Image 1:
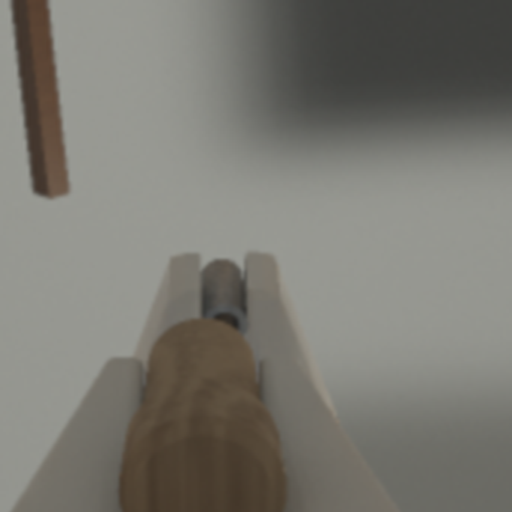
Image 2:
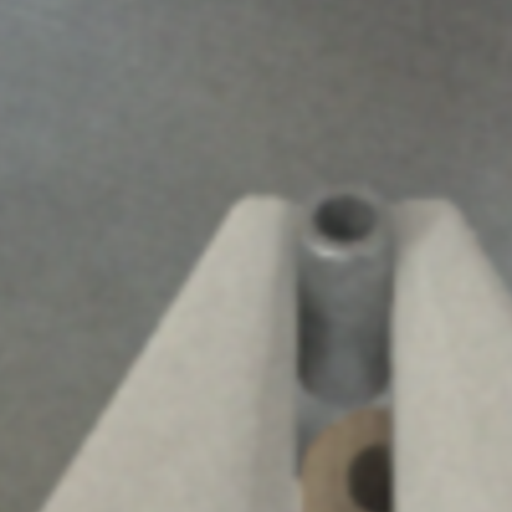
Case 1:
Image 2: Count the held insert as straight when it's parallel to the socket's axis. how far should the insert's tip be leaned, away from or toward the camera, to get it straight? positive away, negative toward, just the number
+9°

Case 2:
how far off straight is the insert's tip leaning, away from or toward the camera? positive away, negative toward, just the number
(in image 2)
-9°

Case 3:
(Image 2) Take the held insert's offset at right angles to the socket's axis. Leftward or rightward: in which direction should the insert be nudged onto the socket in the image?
Rightward
